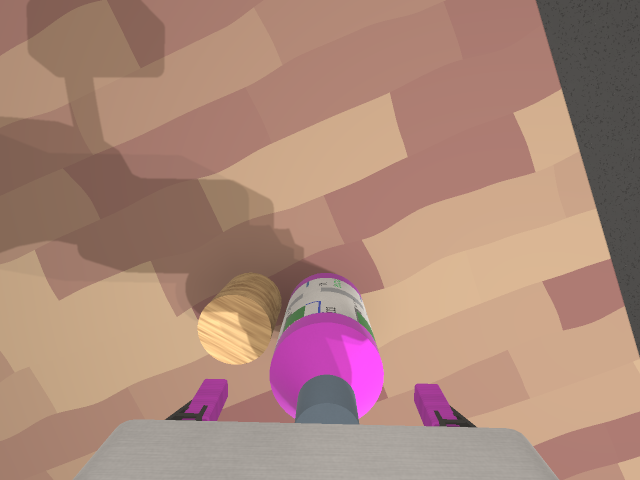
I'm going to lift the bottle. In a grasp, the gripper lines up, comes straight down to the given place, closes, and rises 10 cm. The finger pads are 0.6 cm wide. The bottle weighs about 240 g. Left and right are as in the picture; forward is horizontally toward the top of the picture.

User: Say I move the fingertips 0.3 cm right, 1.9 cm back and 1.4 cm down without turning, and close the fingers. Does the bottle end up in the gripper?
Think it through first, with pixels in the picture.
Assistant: Open fingertips: [243, 407] and [410, 411]
Their height above the table: 12.8 cm
Way in: clear.
The fingers overlap it by 1.6 cm from their tips.
Width at the pads: 2.7 cm
Once gripped, the pads press on it head-on.
Weight: about 240 g
Center of mass: [326, 341], 0.0 cm horizontally from the middle of where it's gripped
The pads can hold that.
Answer: Yes.

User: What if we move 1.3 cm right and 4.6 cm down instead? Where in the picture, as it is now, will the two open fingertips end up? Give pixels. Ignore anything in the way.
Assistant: [275, 338] and [417, 341]

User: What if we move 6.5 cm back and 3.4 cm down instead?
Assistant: [250, 461] and [392, 464]
